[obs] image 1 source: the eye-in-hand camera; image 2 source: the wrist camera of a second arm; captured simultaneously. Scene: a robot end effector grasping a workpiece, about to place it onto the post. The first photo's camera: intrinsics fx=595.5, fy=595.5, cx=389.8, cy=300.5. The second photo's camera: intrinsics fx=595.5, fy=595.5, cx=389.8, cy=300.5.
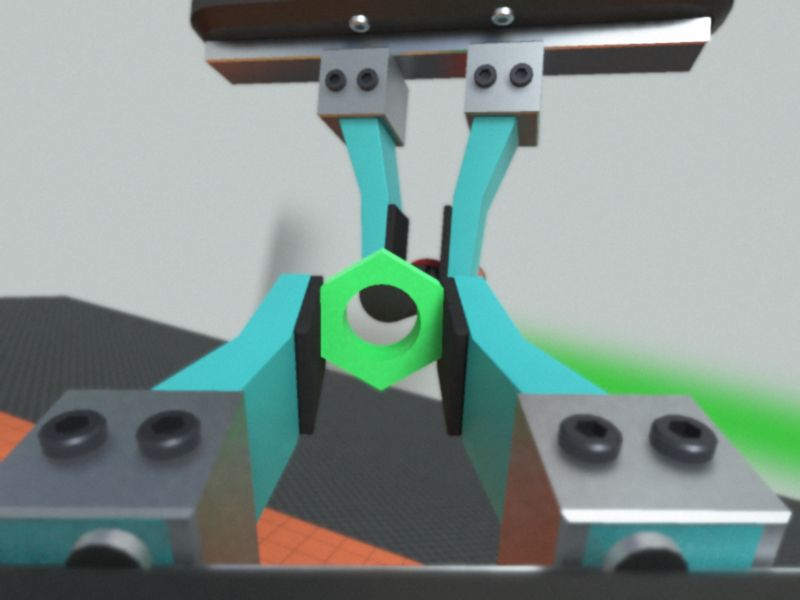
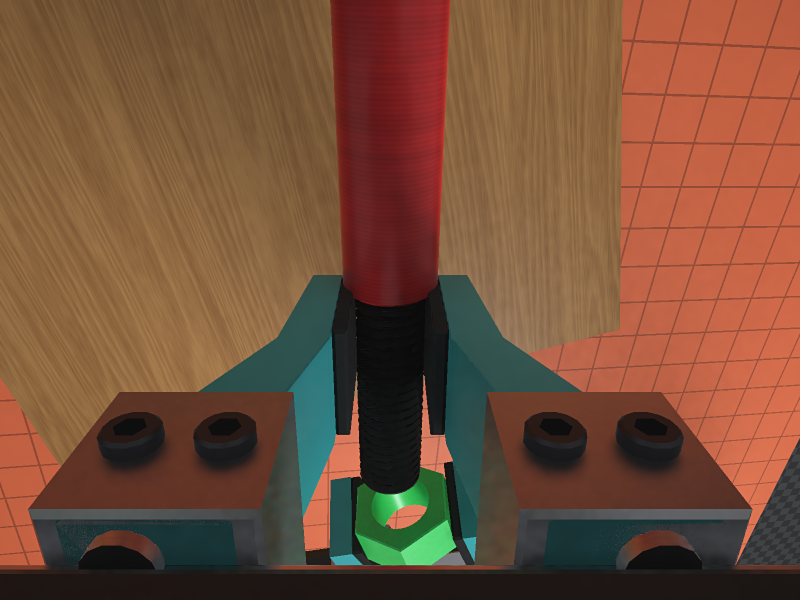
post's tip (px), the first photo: x=386, y=293
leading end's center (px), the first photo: x=381, y=311
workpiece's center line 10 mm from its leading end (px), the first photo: x=381, y=322
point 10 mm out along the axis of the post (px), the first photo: x=373, y=295
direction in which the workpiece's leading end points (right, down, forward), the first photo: [-0.01, -0.16, 0.99]
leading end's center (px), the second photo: x=399, y=502
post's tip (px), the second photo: x=390, y=472
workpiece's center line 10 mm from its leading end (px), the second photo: x=411, y=528
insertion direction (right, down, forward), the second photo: [0.00, -0.86, -0.50]
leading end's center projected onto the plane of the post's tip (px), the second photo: x=400, y=463
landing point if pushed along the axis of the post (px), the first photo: x=396, y=307

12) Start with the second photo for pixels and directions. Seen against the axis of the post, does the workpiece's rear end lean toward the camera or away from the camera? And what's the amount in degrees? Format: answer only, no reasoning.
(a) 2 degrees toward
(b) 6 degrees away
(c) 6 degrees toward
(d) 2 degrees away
b

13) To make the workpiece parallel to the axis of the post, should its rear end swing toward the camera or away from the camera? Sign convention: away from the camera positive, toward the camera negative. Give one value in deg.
-6

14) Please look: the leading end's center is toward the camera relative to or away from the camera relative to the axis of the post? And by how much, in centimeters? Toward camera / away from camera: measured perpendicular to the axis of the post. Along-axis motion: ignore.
0.26 cm away

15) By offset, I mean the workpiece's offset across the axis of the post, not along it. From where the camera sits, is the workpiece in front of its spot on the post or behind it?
behind
